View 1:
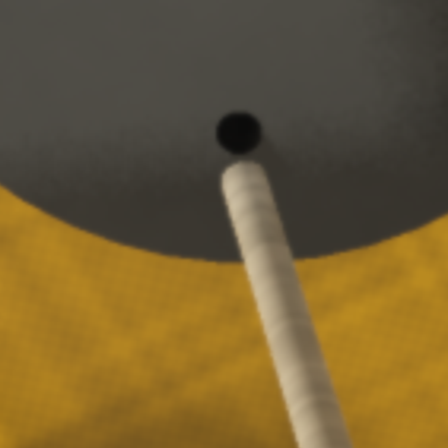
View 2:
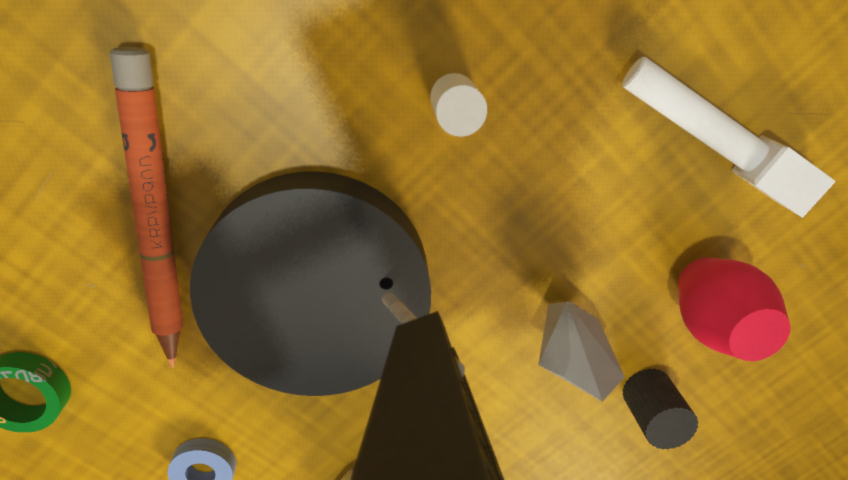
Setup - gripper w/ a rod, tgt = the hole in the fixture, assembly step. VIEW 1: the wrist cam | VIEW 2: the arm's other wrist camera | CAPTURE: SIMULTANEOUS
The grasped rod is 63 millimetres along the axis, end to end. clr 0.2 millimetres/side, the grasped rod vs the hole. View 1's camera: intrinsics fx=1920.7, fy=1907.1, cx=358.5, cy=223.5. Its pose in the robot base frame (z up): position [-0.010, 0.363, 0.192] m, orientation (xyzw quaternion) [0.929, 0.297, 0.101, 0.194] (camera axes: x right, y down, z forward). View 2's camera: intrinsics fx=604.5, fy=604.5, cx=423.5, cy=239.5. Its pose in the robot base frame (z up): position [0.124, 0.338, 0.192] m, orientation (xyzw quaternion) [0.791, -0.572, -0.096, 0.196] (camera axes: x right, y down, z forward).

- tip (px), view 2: [387, 298]
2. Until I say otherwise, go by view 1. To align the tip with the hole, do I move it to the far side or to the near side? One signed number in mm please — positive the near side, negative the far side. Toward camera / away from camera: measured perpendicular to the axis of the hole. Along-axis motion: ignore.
0.5
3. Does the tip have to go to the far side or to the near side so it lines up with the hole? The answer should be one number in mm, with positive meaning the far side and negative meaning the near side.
-0.5
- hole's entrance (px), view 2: [386, 283]
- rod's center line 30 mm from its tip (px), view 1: [313, 407]
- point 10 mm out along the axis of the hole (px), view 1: [240, 173]
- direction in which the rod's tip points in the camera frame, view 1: [-0.24, -0.65, 0.72]
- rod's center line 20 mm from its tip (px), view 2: [404, 316]
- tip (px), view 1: [243, 177]
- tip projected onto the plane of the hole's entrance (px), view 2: [387, 282]
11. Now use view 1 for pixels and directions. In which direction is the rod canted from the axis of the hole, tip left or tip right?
left
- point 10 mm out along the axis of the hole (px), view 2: [386, 299]
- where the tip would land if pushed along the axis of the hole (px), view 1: [241, 137]
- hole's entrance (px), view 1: [239, 133]
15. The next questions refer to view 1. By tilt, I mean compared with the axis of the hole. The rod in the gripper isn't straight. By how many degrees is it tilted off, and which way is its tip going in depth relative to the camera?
17°, tip toward the camera
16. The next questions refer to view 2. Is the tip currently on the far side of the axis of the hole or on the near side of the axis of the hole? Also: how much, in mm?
near side, 0.3 mm
